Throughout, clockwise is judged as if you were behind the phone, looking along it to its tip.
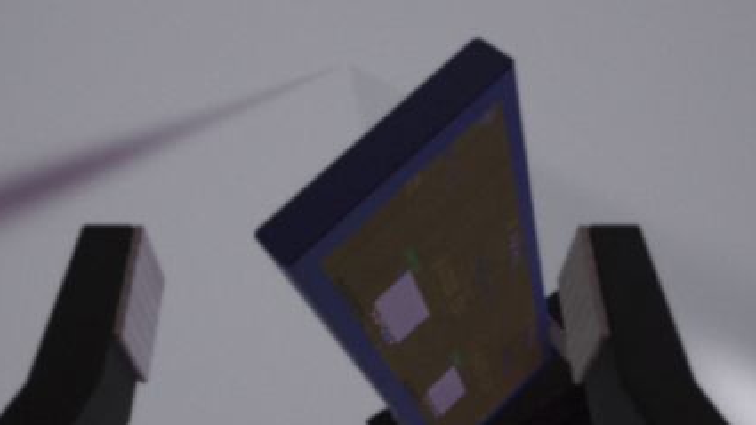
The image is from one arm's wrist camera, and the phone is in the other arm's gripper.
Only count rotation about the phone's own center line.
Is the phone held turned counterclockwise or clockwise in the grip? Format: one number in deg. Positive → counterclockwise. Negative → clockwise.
-10

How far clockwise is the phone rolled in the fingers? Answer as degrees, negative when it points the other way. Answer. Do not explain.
10
